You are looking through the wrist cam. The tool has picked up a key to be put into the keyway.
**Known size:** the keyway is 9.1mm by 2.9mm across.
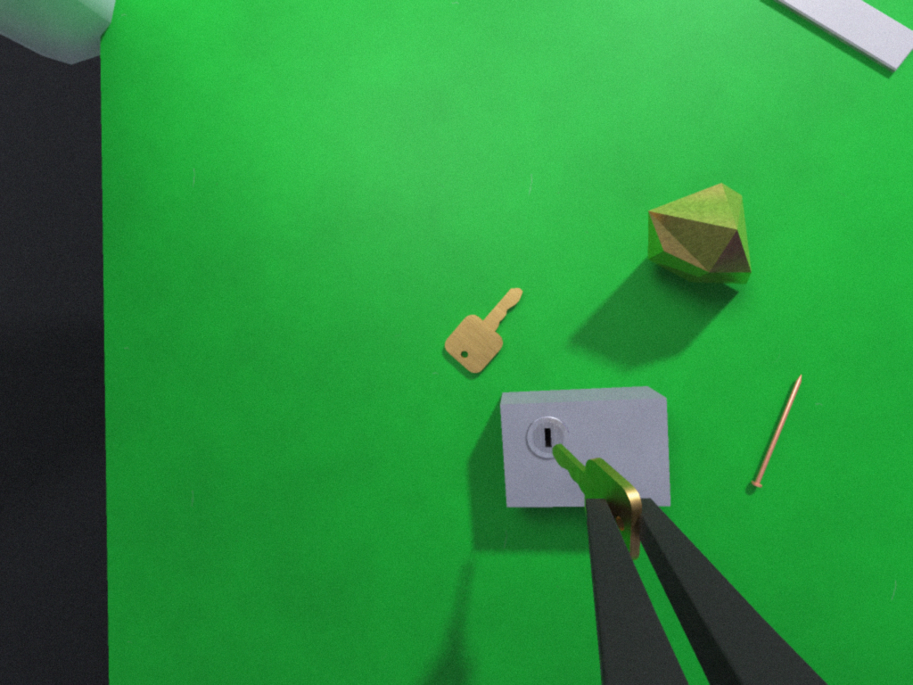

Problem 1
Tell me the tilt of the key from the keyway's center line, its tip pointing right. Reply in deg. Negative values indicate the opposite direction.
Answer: -20

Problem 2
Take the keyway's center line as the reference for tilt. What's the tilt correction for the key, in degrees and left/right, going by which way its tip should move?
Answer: 20° right

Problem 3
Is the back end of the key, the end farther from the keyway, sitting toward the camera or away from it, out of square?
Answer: Away from it

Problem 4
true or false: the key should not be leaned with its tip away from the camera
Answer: false

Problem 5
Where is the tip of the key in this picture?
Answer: (554, 450)

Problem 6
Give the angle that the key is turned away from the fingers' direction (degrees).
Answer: 24

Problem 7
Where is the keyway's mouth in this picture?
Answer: (548, 437)

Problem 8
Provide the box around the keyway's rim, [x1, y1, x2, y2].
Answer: [544, 427, 551, 447]

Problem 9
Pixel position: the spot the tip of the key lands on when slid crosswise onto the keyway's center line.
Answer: (553, 461)

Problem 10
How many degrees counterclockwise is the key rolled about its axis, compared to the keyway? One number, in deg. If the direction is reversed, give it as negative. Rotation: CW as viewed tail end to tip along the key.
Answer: 0

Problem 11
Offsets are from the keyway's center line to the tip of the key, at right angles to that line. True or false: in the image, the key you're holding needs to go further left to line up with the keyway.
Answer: True

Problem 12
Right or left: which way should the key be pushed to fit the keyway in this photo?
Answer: It should be pushed to the left.

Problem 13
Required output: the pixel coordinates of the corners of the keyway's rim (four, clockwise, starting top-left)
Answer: (544, 428), (550, 427), (551, 447), (545, 447)

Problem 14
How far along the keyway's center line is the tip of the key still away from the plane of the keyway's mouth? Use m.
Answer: 0.0316 m

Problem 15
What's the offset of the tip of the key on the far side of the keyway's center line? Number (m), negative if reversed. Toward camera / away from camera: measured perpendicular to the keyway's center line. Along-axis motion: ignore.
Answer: -0.0042

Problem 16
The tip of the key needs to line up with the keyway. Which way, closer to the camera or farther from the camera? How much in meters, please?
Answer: 0.0042 m farther

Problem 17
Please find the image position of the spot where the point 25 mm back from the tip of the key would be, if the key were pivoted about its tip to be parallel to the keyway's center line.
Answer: (560, 474)

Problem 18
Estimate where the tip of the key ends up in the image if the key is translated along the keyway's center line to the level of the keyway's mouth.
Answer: (549, 428)

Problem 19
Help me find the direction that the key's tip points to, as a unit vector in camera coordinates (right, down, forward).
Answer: [-0.25, -0.24, 0.94]

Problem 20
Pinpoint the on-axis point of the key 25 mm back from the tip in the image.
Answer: (588, 485)
